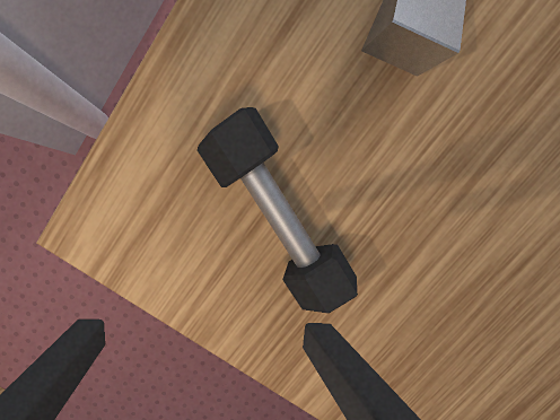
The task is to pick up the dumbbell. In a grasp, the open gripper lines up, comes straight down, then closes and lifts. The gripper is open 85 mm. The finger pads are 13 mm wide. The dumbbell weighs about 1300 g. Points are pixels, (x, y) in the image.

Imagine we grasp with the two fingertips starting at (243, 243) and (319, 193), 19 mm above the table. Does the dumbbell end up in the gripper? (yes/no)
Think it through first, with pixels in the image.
Way in: clear.
The fingers overlap it by 20 mm from their tips.
Width at the pads: 23 mm
Once gripped, the pads press on it head-on.
Weight: about 1300 g
Center of mass: (280, 216), 4 mm horizontally from the middle of where it's gripped
The pads can hold that.
Answer: yes
